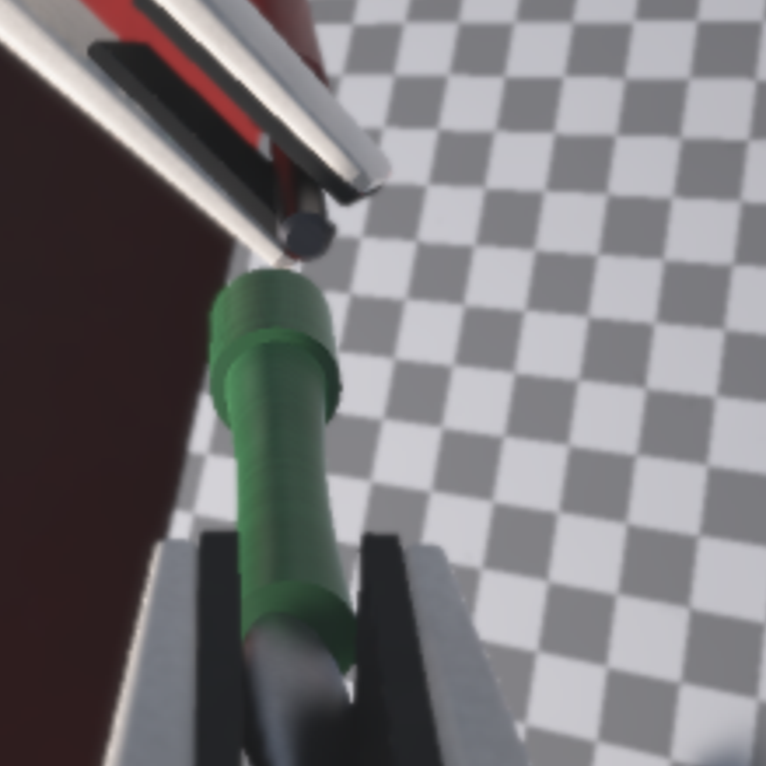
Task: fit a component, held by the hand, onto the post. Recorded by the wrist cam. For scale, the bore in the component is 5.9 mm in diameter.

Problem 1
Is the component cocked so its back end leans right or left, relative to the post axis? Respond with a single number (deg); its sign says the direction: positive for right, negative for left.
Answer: 0
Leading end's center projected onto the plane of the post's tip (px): (265, 242)
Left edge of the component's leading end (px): (211, 327)
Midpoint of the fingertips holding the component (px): (296, 656)
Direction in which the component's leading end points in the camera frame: [0.05, -0.31, 0.95]
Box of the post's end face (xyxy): [286, 222, 324, 257]
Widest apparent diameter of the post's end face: 38 px
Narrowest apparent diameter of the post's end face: 35 px
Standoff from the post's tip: 19 mm
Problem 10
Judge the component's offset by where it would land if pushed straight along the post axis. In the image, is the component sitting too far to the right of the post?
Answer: No
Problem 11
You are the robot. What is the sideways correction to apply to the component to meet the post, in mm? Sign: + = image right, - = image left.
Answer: +4 mm
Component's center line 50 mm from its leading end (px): (295, 686)
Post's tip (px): (305, 239)
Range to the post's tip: 15.6 cm
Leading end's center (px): (271, 321)
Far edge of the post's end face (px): (307, 257)
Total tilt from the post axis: 1 degree
